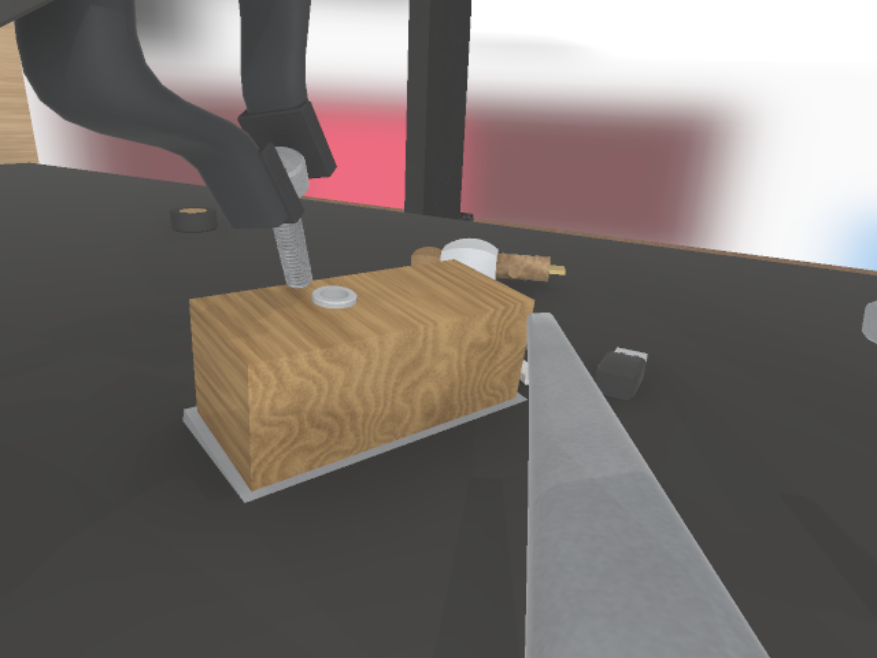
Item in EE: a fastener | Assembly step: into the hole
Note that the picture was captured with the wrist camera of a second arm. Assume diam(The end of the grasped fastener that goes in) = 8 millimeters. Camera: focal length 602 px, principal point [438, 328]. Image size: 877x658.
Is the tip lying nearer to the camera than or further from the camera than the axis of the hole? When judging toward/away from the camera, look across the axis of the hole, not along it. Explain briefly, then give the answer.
Tip at [299, 279], hole at [334, 293]
Gap along the axis ≈ 2.2 mm
Pushed straight in, it lands at [299, 286]
Its miss has a component of 5.6 px further from the camera
Scale that way ≈ 1.31 px/mm
Offset = 5.6 / 1.31 = 4.3 mm
=> further
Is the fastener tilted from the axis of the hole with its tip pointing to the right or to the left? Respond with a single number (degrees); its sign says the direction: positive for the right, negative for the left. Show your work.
Tip at [299, 279]
10 mm back along its center line: [293, 253]
If it were straight, that would be at [299, 247]
The difference has a component of 5.7 px to the left
At about 3.62 px/mm, that's 5.7 / 3.62 = 1.6 mm
Its rear end leans asin(1.6 / 10) = 9° that way, so its tip points to the right
=> 9
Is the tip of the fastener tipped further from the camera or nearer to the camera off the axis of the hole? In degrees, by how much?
further, 21 deg
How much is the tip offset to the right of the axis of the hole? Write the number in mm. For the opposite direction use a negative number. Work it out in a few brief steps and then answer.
Tip at [299, 279], hole at [334, 293]
Gap along the axis ≈ 2.2 mm
Pushed straight in, it lands at [299, 286]
Its miss has a component of 35.3 px to the left
Scale that way ≈ 3.48 px/mm
Offset = 35.3 / 3.48 = 10.1 mm
=> -10.1
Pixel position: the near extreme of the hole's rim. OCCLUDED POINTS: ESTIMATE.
[334, 299]
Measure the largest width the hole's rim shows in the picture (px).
29 px
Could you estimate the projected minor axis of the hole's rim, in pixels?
11 px
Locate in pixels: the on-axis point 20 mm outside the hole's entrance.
[337, 227]
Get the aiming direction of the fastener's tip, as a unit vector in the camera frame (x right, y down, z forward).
[-0.01, 0.68, 0.73]
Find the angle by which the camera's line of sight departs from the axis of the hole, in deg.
67 deg
